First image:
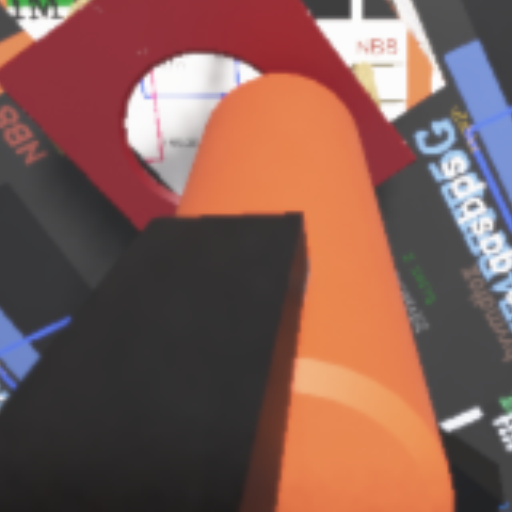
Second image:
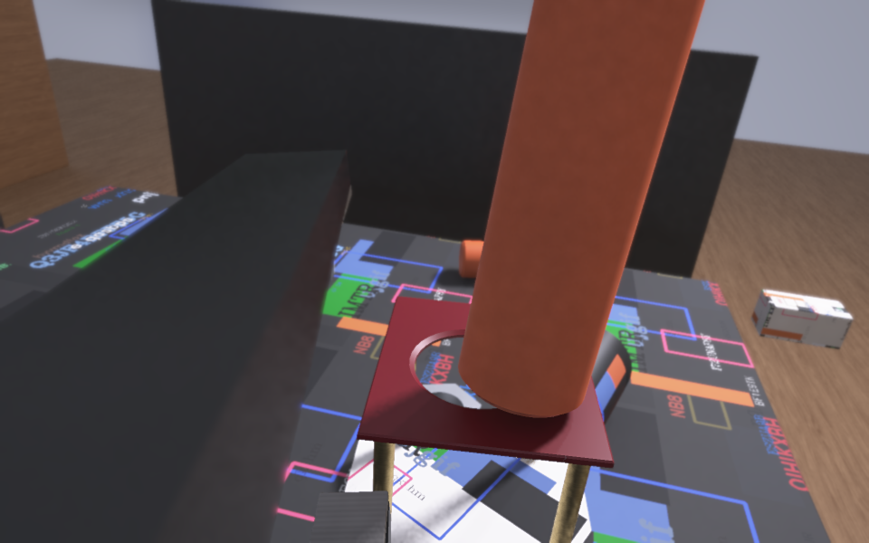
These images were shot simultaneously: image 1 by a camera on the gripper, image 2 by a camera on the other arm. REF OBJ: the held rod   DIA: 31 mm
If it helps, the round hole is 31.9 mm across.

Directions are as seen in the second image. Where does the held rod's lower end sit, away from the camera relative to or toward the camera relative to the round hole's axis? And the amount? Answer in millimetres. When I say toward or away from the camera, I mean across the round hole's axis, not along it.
toward, 9 mm
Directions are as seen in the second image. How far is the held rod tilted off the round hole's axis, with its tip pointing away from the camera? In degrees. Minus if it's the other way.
-7
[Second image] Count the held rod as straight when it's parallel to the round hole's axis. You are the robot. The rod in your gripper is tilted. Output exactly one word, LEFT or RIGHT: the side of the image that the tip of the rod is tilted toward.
LEFT
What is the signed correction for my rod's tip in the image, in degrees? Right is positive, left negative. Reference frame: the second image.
4°
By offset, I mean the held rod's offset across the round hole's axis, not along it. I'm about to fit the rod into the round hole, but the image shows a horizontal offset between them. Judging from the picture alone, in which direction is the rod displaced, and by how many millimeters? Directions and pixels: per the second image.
Right, 12 mm.
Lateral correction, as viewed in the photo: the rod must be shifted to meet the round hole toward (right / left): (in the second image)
Left
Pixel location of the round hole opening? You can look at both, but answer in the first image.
(208,133)
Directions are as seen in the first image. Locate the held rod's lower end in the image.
(282,149)
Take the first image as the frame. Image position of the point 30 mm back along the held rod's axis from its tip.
(280,195)
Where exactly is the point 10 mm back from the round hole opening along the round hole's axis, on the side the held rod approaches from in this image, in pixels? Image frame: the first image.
(204,153)
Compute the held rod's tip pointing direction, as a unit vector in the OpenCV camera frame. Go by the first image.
[-0.13, -0.37, 0.92]
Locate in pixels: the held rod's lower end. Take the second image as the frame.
(519,383)
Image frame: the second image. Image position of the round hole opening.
(475,365)
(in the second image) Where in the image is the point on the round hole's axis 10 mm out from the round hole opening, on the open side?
(479,333)
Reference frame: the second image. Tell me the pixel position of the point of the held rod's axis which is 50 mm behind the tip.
(569,184)
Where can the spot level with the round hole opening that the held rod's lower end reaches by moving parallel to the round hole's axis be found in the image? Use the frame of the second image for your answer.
(517,394)
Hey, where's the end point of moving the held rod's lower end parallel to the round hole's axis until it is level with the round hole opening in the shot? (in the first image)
(282,142)
